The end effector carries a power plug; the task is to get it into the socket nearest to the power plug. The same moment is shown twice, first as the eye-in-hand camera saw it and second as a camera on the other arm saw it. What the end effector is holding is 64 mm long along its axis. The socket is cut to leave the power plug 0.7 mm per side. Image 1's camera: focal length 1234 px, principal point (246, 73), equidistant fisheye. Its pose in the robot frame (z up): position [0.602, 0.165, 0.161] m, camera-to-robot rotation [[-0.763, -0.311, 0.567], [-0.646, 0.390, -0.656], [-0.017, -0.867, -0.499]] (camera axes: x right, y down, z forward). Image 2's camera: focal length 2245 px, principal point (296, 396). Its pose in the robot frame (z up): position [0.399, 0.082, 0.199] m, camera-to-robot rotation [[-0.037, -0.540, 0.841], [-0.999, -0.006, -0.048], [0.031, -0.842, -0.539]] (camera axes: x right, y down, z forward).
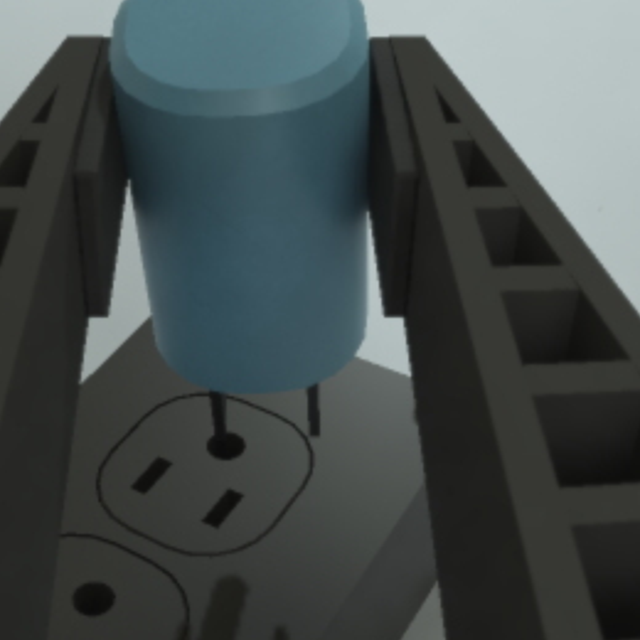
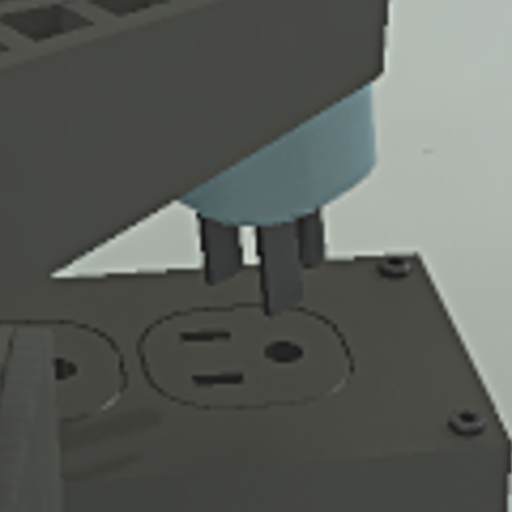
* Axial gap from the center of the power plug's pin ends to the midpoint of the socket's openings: 18.2 mm
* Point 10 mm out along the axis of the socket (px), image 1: (202, 424)
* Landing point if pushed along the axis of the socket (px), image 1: (267, 478)
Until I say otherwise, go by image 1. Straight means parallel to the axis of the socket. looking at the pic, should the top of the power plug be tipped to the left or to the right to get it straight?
right
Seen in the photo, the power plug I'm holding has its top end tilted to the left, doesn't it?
Yes
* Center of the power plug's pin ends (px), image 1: (266, 393)
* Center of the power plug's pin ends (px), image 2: (280, 278)
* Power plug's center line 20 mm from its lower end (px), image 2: (267, 157)
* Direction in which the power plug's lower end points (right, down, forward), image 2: [0.09, 0.81, 0.58]
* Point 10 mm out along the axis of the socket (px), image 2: (246, 298)
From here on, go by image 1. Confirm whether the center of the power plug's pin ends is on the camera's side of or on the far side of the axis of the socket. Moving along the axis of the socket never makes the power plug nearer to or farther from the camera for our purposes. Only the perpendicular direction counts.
Camera's side
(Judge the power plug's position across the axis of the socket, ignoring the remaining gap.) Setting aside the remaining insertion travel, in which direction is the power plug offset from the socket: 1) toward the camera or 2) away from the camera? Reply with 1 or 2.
1
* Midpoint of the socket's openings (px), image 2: (245, 354)
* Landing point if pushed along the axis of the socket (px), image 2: (277, 384)
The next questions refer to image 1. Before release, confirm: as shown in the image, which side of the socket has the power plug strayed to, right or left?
Right
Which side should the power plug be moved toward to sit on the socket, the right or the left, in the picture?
left
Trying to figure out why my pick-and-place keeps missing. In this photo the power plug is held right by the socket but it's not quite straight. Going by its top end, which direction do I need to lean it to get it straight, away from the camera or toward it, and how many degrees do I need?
Away from the camera, 7°
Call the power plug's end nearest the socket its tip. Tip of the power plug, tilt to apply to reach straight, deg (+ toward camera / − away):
7°
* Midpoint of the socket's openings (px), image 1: (205, 470)
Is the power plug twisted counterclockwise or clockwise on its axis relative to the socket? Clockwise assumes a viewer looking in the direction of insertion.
Counterclockwise
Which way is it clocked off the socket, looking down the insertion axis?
Counterclockwise
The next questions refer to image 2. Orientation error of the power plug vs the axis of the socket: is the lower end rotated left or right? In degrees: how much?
Right, 7°
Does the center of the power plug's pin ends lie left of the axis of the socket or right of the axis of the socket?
Right
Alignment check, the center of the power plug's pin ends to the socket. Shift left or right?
Left
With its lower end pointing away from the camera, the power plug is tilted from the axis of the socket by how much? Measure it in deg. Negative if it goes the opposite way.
3
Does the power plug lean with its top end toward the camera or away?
toward
